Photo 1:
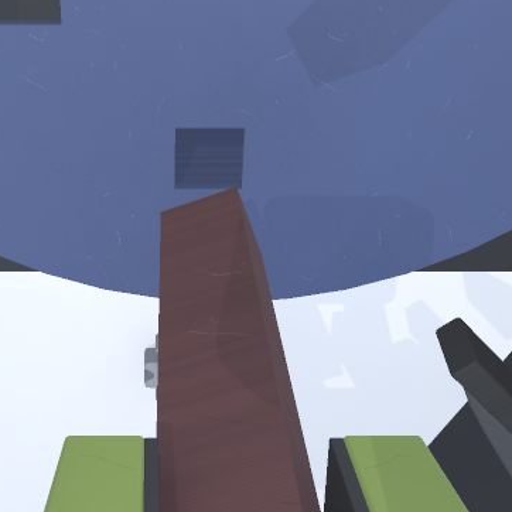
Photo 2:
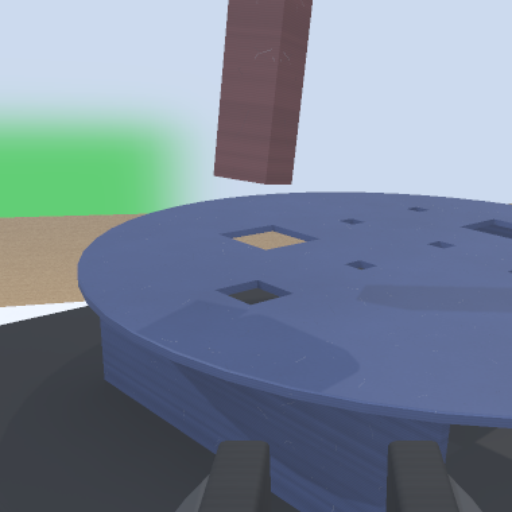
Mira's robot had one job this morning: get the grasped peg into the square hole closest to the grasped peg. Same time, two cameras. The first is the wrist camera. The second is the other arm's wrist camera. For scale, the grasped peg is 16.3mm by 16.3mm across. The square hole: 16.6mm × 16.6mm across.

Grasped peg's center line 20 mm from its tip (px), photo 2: [260, 106]
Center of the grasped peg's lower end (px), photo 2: [253, 180]
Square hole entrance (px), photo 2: [254, 291]
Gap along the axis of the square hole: 32.9 mm
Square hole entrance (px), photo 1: [209, 159]
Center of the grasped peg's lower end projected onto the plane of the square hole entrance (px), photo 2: [252, 290]
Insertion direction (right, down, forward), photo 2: [-0.05, 0.93, 0.36]
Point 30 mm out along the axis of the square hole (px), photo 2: [255, 191]
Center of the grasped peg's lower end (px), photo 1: [211, 233]

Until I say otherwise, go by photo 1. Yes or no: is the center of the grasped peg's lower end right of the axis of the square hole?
No

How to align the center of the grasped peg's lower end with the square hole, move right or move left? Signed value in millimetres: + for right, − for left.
1.5

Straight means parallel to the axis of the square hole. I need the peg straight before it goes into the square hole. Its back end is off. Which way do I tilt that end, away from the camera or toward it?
Away from the camera.
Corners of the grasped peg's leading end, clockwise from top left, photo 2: [213, 175], [242, 176], [291, 184], [265, 184]
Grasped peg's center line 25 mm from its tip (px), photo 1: [218, 295]
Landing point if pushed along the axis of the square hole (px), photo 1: [202, 157]

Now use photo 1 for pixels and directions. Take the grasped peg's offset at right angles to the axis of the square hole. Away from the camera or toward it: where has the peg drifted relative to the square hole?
Toward it

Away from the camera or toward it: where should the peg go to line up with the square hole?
Away from it

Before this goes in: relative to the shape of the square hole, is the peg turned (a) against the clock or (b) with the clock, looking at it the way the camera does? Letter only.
a

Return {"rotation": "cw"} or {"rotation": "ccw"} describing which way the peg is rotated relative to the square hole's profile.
{"rotation": "ccw"}
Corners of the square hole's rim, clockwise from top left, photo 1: [175, 128], [245, 128], [241, 188], [174, 188]
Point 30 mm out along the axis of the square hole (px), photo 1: [218, 227]
